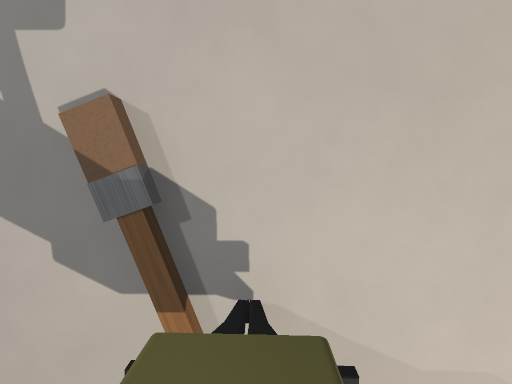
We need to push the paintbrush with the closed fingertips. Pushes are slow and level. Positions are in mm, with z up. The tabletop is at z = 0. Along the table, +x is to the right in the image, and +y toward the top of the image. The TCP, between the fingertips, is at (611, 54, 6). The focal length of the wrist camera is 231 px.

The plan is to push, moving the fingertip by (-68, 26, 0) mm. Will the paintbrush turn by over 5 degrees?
Yes

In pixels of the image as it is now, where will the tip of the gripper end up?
(148, 265)

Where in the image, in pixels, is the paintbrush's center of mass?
(137, 219)

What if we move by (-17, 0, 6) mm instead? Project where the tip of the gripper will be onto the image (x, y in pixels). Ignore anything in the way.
(222, 309)

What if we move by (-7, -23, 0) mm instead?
(240, 334)

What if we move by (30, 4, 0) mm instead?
(294, 298)
